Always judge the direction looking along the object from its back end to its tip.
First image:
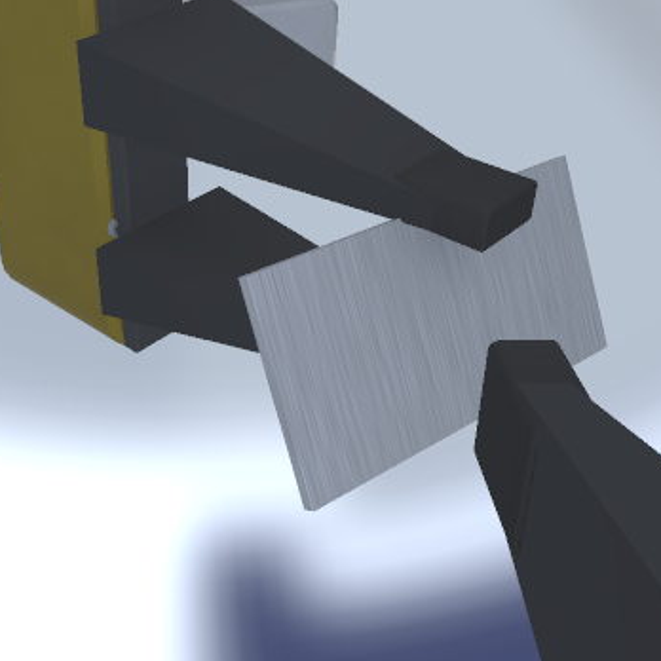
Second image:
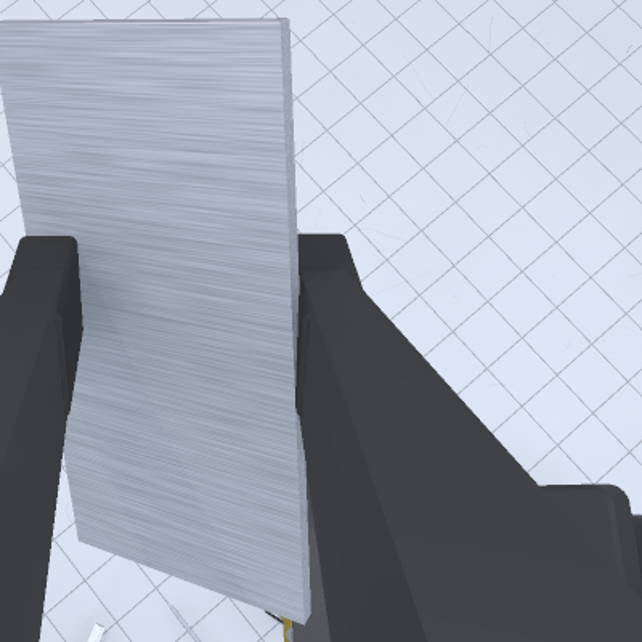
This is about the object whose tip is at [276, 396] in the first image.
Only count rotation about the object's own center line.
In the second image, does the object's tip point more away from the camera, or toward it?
away
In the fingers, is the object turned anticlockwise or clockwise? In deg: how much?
clockwise, 30°
